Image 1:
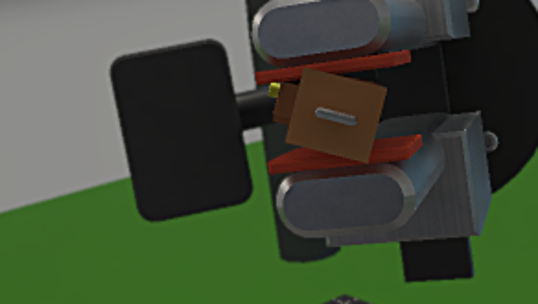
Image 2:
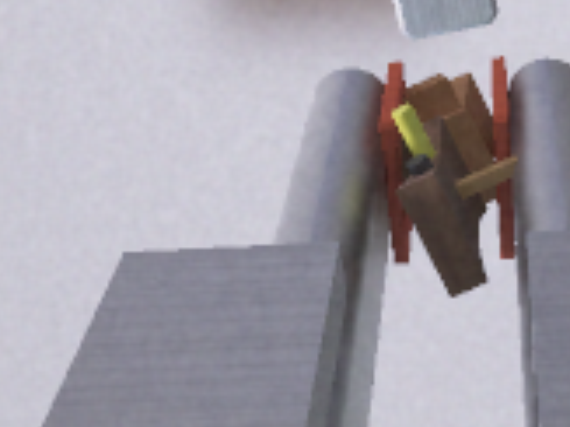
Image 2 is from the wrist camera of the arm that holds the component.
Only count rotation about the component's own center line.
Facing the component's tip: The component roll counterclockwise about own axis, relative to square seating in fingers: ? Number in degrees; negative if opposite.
-22

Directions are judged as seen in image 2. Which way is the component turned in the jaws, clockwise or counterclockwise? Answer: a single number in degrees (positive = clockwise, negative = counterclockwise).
-22

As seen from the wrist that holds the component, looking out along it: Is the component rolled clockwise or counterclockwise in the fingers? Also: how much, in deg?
22° counterclockwise
